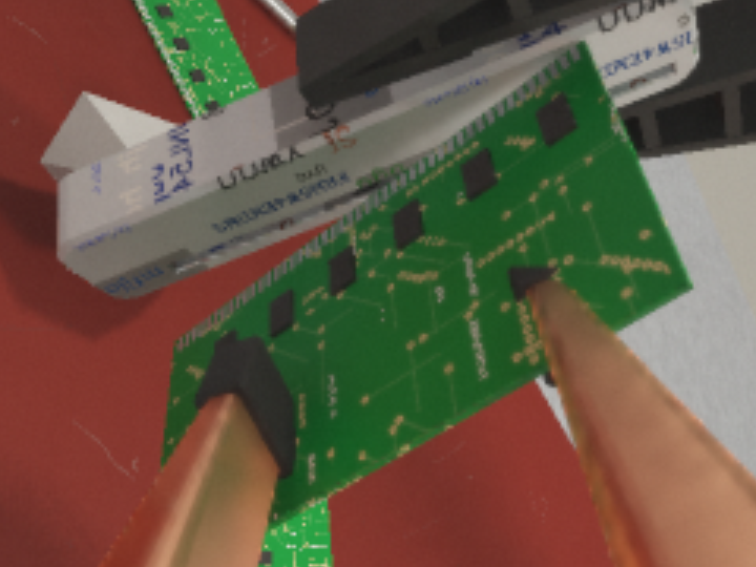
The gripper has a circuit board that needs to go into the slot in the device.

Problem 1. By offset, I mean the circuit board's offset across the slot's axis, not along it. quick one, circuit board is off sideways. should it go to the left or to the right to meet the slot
to the right
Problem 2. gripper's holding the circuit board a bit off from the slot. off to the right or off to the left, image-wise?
to the left
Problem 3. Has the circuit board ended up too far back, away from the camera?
Yes
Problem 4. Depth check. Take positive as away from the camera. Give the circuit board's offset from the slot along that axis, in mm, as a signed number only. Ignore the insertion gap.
+2.2
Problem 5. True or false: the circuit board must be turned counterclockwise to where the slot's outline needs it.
False
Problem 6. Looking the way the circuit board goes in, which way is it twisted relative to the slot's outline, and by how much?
Counterclockwise, 16°
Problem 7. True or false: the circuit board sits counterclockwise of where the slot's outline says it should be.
True.
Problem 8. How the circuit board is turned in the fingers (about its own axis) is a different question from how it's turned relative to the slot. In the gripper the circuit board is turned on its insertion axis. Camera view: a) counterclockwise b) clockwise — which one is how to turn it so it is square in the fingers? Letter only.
b
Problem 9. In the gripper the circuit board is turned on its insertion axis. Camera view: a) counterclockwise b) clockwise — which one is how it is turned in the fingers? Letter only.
a
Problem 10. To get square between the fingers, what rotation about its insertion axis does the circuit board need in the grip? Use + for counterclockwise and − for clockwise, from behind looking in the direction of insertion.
-20°
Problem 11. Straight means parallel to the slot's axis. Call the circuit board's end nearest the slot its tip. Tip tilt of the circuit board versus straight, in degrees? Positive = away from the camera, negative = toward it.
+13°
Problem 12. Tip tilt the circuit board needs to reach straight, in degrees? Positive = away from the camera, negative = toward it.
-13°
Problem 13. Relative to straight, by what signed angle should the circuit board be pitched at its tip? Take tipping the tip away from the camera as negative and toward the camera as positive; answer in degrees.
+13°
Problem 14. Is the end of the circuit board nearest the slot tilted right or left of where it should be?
right
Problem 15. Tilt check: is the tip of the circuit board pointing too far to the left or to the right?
right
